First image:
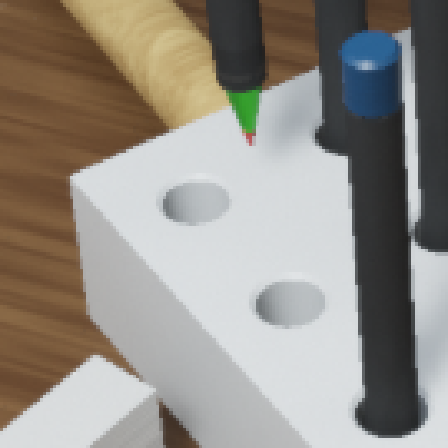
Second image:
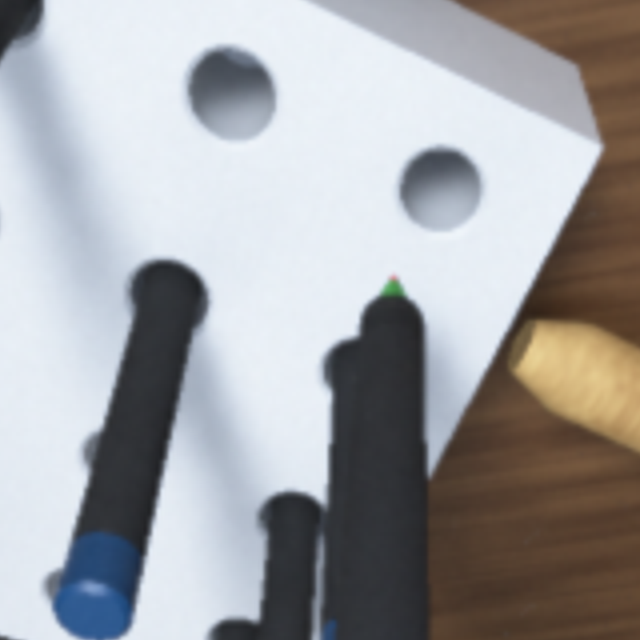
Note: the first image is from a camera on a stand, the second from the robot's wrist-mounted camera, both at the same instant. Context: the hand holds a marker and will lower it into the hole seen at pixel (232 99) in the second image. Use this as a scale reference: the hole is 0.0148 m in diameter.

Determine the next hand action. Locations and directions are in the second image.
Swing the marker's rear end 4° further from the camera, pivoting on its leading end. Move the marker 30.3 mm to the left and 21.3 mm nearer to the camera. Then push it straight in.
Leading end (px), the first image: (250, 144)
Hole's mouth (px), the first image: (289, 299)
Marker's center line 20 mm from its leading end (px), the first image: (241, 76)
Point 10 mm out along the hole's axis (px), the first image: (286, 264)
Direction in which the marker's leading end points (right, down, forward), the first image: [0.10, 0.69, 0.71]
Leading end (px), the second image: (393, 277)
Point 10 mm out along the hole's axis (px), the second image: (227, 121)
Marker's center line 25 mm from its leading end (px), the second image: (391, 337)
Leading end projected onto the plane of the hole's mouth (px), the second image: (393, 247)
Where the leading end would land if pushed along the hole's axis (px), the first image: (254, 187)

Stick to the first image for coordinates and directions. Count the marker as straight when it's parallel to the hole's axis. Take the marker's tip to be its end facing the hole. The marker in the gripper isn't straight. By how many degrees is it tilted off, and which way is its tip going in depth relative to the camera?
4°, tip away from the camera
